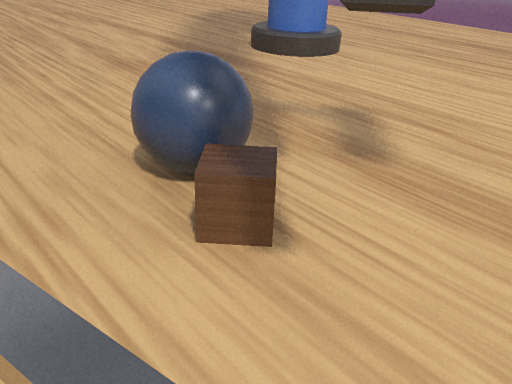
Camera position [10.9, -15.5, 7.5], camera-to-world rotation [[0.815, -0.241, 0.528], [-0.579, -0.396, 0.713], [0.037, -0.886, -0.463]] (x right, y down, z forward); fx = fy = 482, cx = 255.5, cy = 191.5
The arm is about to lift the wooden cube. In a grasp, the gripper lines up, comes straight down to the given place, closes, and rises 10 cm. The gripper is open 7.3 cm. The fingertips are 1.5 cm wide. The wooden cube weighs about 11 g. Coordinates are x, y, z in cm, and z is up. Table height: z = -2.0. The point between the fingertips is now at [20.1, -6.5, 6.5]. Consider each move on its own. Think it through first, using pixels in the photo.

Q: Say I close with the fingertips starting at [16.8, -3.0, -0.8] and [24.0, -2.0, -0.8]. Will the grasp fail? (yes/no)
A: Open fingertips: [172, 219] and [316, 162]
Their height above the table: 1.2 cm
Way in: clear.
The fingers overlap it by 1.4 cm from their tips.
Width at the pads: 3.7 cm
Once gripped, the pads press on it head-on.
Weight: about 11 g
Center of mass: [237, 193], 0.1 cm horizontally from the middle of where it's gripped
The pads can hold that.
Answer: no

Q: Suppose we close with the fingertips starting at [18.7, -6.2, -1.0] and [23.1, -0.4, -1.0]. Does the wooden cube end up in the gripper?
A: Open fingertips: [279, 255] and [277, 159]
Their height above the table: 1.0 cm
Way in: clear.
The fingers overlap it by 1.7 cm from their tips.
Width at the pads: 2.6 cm
Once gripped, the pads press on it head-on.
Weight: about 11 g
Center of mass: [237, 193], 1.2 cm horizontally from the middle of where it's gripped
The pads can hold that.
Answer: Yes.
